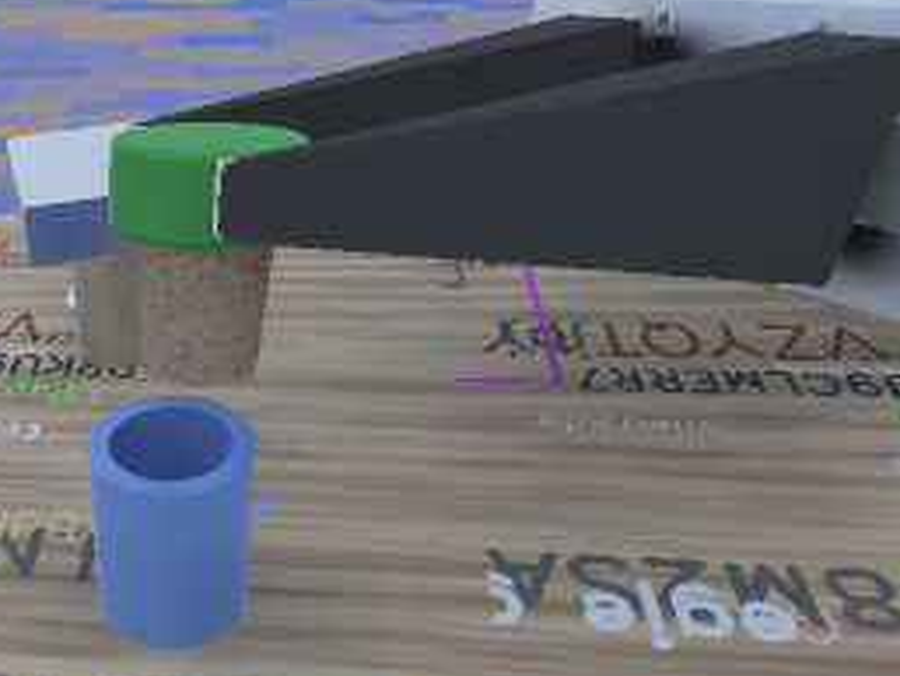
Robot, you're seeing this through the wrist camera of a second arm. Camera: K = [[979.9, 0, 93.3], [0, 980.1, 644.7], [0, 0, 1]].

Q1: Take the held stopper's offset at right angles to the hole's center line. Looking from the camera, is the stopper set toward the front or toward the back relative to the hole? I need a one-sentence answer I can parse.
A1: It is set toward the back.
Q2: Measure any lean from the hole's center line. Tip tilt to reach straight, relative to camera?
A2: 11.7° away from the camera.
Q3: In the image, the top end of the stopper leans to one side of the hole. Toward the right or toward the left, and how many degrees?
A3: Toward the right, 2.8°
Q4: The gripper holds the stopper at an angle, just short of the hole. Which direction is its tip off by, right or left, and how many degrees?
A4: Left, 2.8 degrees
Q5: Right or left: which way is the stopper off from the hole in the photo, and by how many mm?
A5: Right, 5 mm
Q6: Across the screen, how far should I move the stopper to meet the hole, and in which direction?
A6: 5 mm to the left
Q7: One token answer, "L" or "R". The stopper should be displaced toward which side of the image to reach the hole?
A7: L
